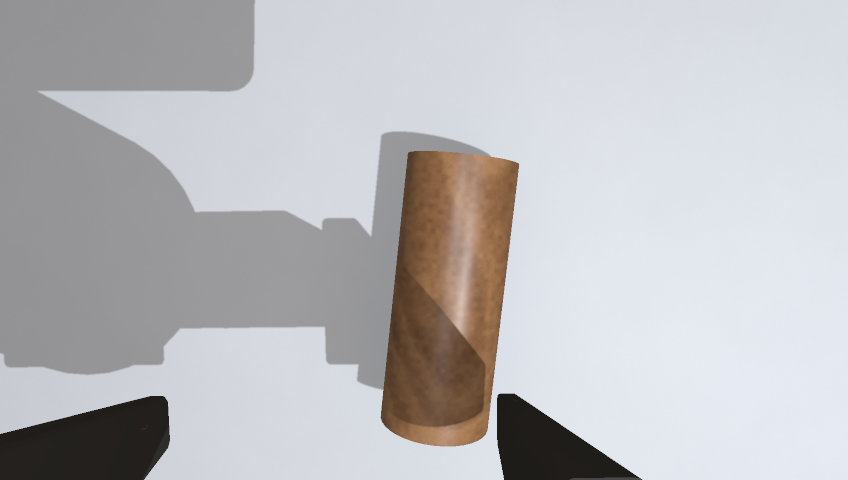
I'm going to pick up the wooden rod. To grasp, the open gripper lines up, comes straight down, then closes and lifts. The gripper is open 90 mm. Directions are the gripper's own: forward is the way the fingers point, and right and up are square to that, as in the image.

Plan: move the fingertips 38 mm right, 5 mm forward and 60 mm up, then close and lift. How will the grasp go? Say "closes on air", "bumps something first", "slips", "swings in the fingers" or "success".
closes on air

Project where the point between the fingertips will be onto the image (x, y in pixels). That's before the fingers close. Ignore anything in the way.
(466, 198)

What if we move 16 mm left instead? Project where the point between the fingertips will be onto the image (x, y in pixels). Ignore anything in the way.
(273, 420)
